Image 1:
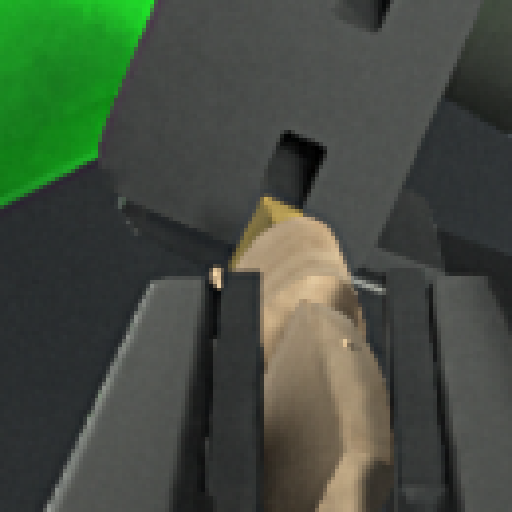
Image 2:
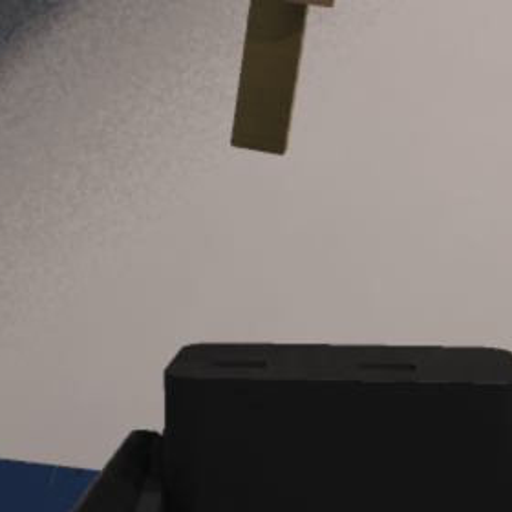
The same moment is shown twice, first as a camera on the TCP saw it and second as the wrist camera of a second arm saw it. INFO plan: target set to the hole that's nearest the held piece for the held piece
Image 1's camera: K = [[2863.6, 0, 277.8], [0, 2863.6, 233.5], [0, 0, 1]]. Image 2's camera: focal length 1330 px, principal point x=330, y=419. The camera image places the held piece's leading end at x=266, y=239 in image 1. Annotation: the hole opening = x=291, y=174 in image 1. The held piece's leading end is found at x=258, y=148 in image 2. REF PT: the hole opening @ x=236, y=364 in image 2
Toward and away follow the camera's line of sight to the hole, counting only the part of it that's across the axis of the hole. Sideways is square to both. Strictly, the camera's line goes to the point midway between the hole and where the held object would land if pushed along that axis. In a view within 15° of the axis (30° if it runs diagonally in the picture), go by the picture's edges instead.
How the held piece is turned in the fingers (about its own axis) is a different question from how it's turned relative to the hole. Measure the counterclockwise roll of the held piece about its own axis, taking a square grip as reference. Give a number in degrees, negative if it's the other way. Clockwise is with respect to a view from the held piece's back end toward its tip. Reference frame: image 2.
-25
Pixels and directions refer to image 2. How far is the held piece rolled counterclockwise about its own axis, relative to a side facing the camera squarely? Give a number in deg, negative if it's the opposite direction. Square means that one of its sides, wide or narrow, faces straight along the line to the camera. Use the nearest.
-6
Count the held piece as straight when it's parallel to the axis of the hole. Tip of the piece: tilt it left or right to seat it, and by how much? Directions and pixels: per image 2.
Right by 8°
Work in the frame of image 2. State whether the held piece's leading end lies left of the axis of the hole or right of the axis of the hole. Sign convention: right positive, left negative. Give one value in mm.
2
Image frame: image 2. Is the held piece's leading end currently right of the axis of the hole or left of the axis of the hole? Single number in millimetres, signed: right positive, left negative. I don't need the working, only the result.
2
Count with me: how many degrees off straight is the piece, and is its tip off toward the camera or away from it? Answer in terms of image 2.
9 degrees, away from the camera.
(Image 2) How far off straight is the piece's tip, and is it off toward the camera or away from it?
9°, away from the camera
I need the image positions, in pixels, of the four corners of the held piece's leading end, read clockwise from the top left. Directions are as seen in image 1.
x=262, y=193, x=303, y=211, x=269, y=285, x=228, y=267
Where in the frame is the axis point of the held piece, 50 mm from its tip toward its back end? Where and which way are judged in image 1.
x=332, y=475
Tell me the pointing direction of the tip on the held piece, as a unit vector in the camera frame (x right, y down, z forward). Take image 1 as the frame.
[-0.07, -0.23, 0.97]
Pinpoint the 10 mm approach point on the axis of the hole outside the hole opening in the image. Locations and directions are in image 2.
x=236, y=265
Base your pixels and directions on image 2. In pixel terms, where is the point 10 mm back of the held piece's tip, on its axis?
x=274, y=44
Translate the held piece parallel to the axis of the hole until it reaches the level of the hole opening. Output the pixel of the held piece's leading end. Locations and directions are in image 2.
x=258, y=364
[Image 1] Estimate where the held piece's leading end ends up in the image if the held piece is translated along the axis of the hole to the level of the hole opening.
x=302, y=147
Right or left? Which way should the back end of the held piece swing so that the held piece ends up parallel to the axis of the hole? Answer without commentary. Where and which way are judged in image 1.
Left
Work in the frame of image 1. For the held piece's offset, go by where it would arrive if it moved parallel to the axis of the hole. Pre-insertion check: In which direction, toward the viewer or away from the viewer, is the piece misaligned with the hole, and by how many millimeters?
Toward the viewer, 2 mm
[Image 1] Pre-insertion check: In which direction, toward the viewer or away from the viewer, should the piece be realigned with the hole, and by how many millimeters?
Away from the viewer, 2 mm
